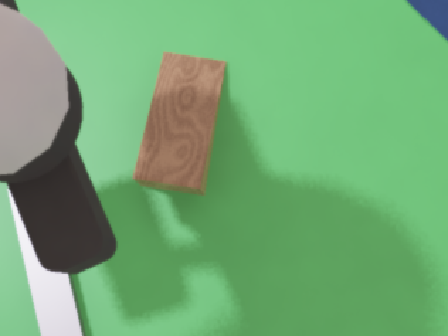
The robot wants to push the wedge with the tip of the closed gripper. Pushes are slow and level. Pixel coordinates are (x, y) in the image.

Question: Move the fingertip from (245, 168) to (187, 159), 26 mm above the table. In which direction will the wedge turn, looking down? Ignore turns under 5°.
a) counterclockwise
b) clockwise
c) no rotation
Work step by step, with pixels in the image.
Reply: In the image, it goes mostly left.
The center of mass is at (178, 139).
The push's line passes below the center of mass.
Pushing left, below the center of mass, turns it clockwise.
Answer: b
